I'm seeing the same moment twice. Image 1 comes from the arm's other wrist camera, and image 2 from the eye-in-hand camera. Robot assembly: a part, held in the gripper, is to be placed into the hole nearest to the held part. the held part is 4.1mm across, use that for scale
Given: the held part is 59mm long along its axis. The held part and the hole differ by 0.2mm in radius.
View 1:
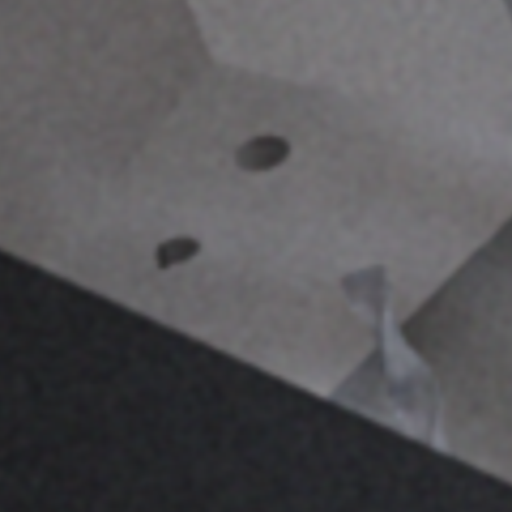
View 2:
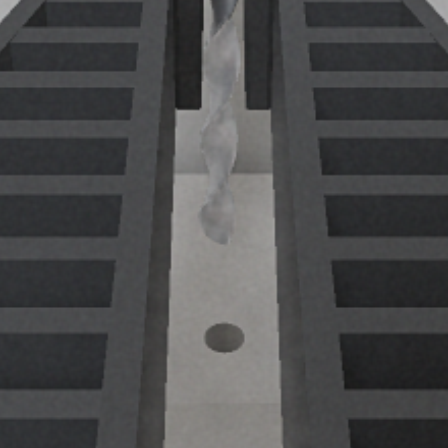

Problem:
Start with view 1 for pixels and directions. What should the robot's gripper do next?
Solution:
Shift the part 3.5 mm to the left and 2.4 mm toward the viewer. Then guide it straight in.
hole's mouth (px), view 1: (261, 153)
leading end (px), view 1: (362, 274)
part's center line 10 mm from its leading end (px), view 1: (409, 382)
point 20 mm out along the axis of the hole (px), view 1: (354, 367)
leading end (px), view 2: (216, 235)
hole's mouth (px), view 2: (224, 337)
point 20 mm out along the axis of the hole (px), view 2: (224, 200)
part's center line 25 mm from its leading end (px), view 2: (220, 45)
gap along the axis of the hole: 11.4 mm
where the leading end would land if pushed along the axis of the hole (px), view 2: (216, 311)
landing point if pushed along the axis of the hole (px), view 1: (310, 156)

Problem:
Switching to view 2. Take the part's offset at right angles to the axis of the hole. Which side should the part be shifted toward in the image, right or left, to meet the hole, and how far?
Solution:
Right, 0.9 mm

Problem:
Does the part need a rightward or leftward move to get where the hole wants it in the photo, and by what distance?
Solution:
Rightward, 0.9 mm
